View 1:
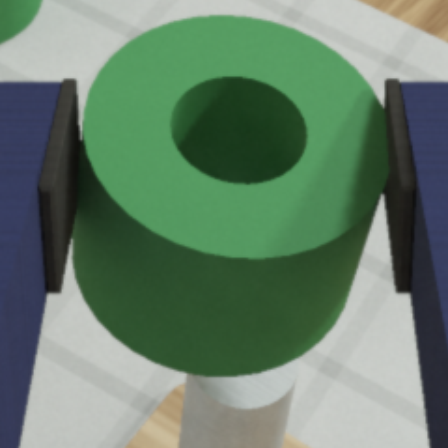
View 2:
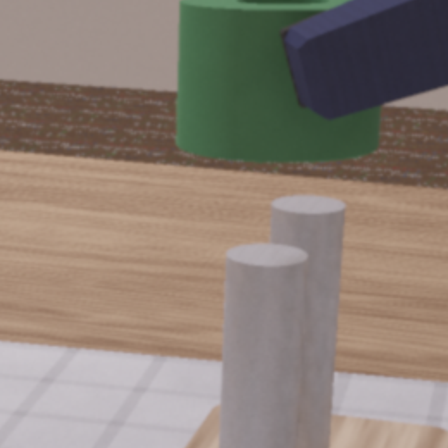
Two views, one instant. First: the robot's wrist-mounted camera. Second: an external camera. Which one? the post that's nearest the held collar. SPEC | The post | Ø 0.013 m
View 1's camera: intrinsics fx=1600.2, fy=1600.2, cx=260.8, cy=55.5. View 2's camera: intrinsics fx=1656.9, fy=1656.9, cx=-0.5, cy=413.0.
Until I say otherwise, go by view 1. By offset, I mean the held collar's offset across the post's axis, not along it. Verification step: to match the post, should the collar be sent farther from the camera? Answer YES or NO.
NO

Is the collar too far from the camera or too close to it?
Too far from the camera, by 0.8 mm.

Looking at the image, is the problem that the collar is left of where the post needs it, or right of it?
It's left of it.

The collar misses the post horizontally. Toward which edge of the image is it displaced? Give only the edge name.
left

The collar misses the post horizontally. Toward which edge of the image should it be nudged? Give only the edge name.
right

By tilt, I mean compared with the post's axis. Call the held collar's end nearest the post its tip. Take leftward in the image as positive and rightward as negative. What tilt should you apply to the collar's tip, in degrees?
-3°
